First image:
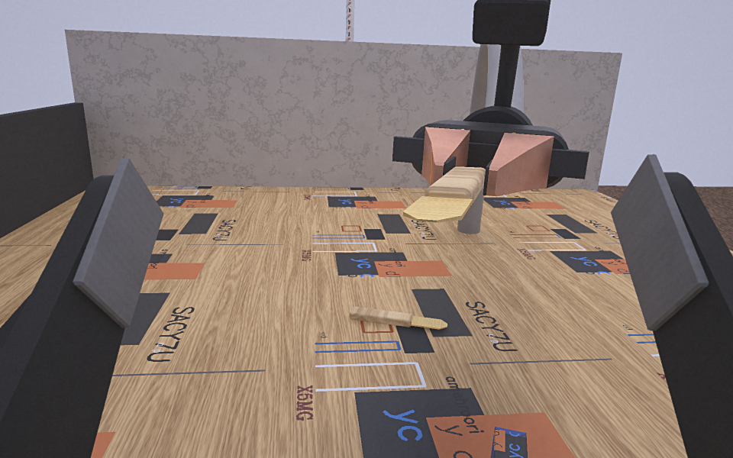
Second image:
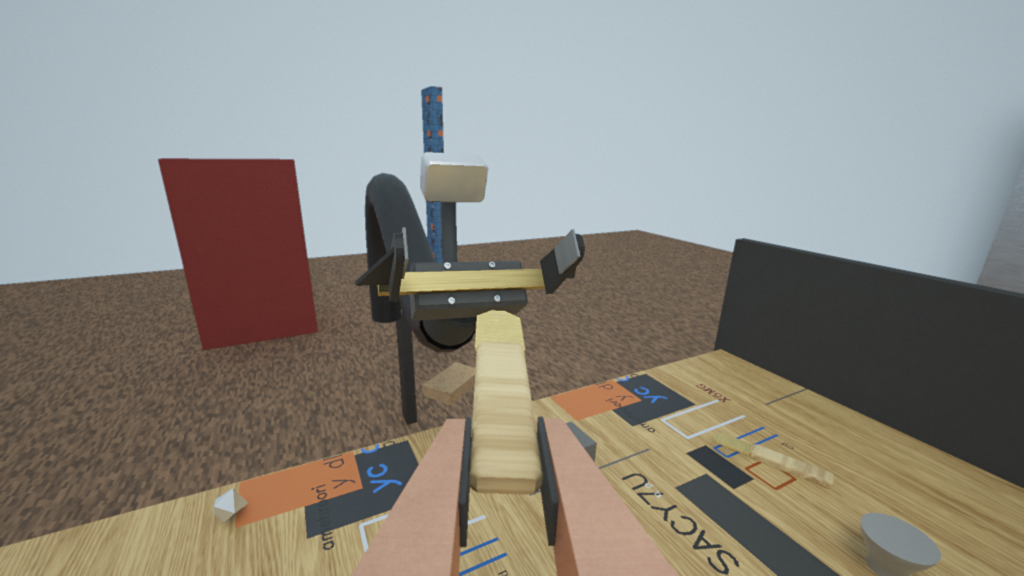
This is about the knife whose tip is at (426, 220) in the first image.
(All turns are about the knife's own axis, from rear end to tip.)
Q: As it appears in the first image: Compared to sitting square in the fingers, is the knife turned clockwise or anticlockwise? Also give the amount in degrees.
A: anticlockwise, 3 deg
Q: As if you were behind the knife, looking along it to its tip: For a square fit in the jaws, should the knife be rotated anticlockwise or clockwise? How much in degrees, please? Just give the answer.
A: anticlockwise, 3 deg
